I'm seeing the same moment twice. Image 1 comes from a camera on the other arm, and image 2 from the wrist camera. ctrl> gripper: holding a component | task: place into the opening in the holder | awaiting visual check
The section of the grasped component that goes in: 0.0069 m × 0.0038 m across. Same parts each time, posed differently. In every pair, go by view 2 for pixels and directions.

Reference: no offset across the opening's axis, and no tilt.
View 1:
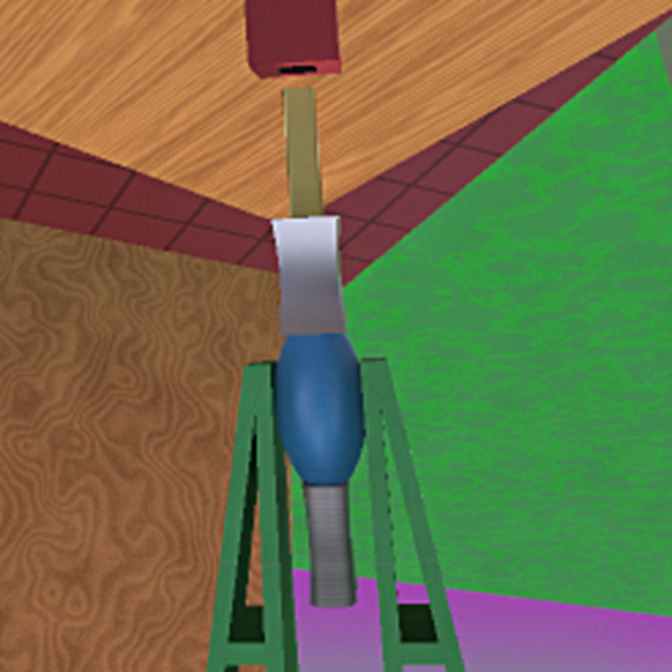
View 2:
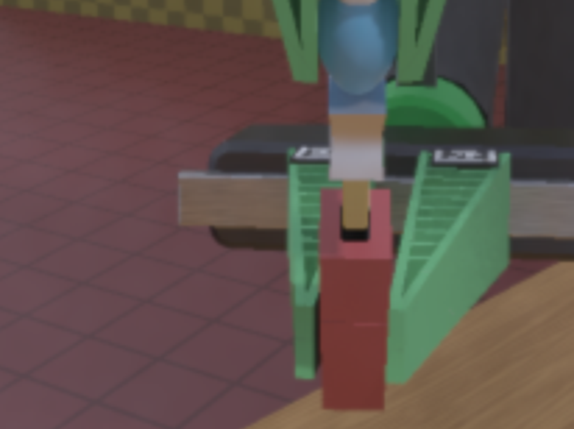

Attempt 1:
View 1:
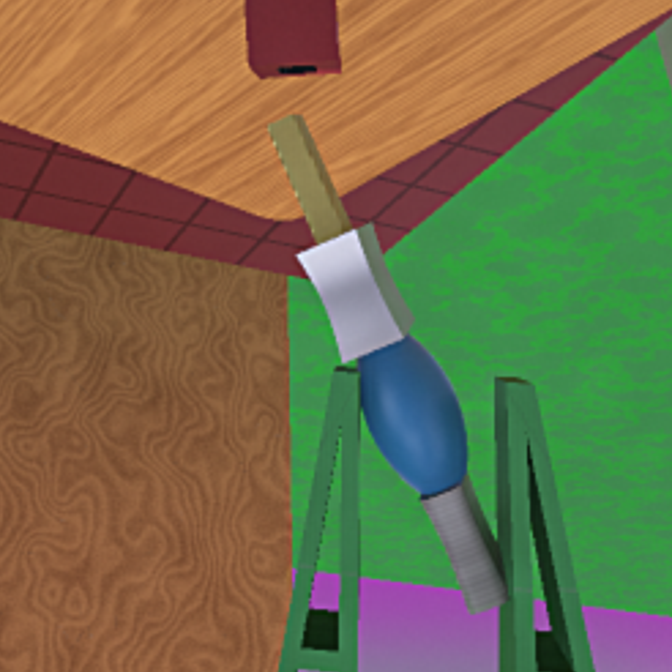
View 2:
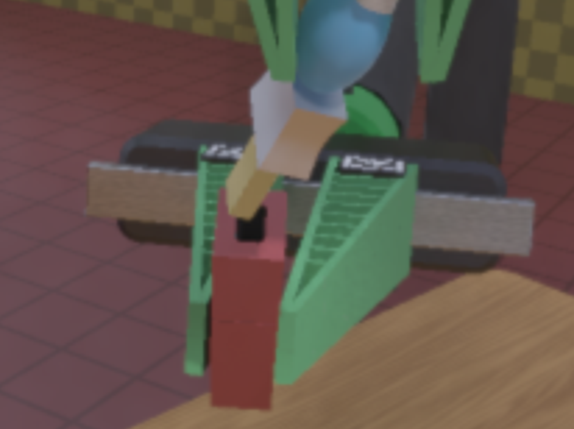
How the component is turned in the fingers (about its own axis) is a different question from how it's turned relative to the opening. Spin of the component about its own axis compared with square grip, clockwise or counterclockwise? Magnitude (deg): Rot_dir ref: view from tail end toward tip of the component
Counterclockwise, 8.1°
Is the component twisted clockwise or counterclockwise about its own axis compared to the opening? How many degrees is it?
Counterclockwise, 7.9°

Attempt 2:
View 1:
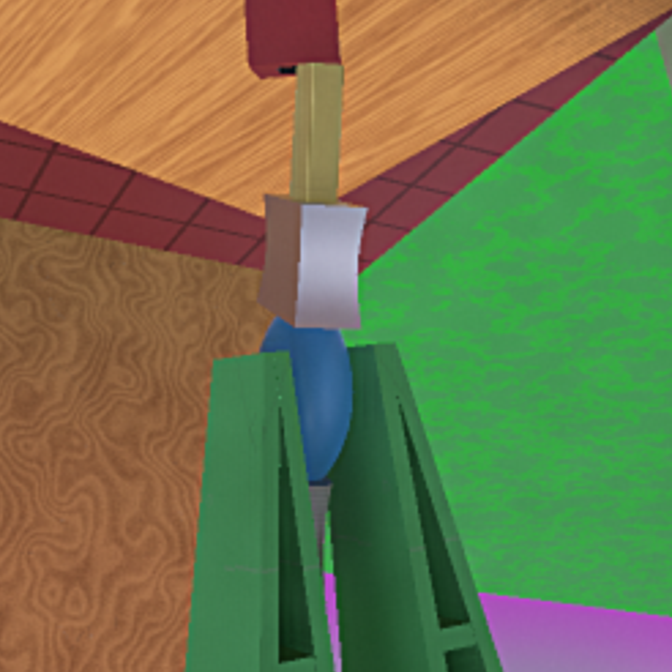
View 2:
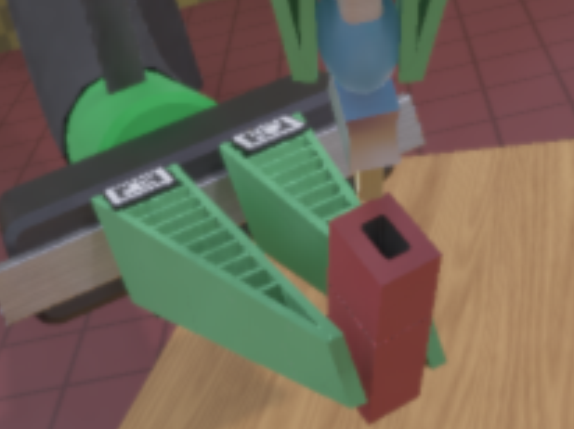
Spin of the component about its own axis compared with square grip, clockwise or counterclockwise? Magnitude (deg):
Counterclockwise, 12.2°
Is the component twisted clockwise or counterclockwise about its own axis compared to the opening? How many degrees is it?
Clockwise, 20.9°
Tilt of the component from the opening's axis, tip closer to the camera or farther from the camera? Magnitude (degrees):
Farther, 7.5°

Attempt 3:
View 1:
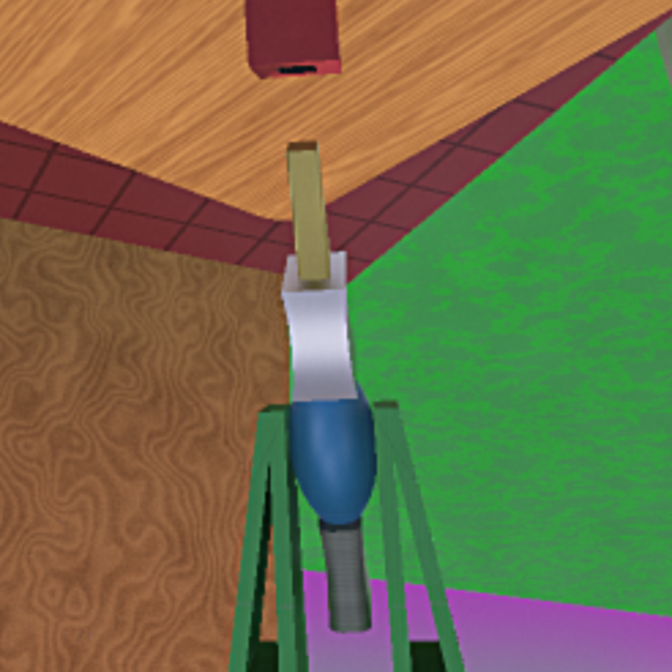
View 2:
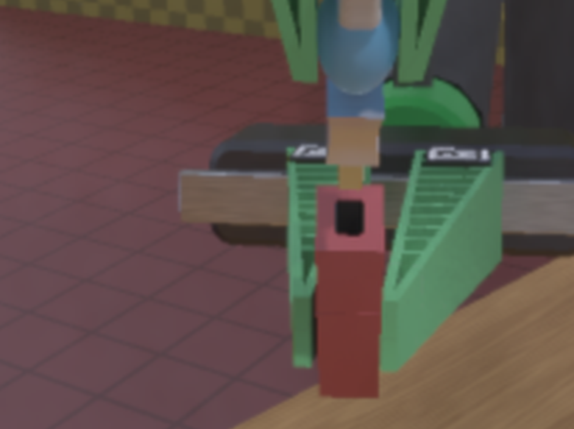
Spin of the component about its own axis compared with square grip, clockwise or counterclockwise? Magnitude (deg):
Clockwise, 0.1°
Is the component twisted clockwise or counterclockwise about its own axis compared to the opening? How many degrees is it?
Counterclockwise, 0.1°
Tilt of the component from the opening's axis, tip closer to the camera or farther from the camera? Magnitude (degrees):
Farther, 13.5°

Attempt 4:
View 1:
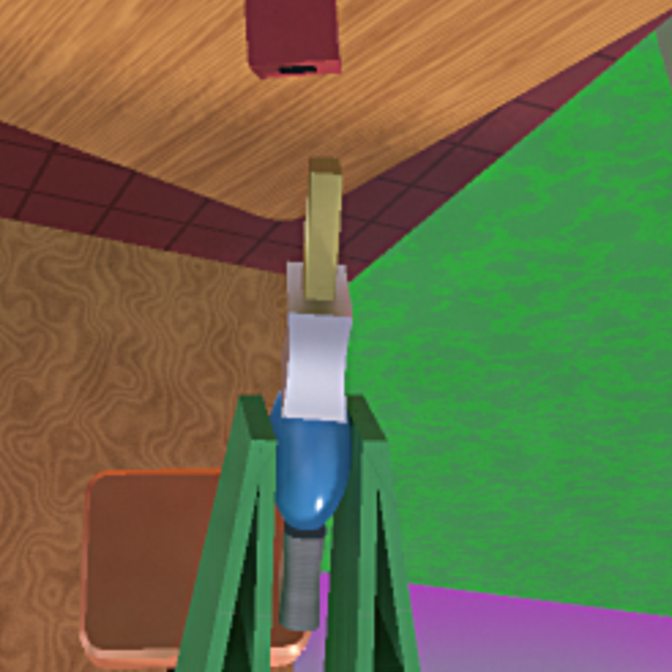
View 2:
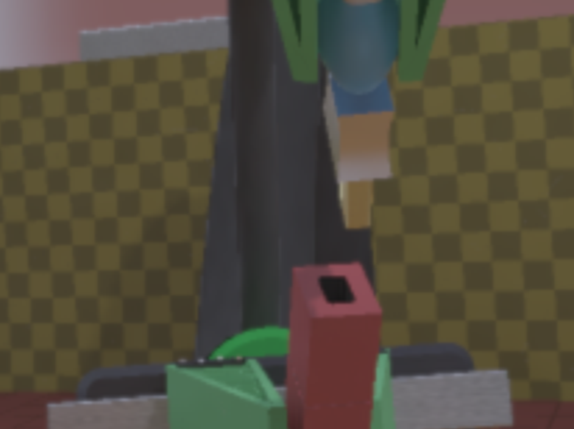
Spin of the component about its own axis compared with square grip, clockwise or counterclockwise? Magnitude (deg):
Counterclockwise, 8.2°
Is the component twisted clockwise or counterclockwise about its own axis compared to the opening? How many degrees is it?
Clockwise, 4.6°
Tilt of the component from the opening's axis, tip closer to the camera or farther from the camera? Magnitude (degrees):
Farther, 20.5°
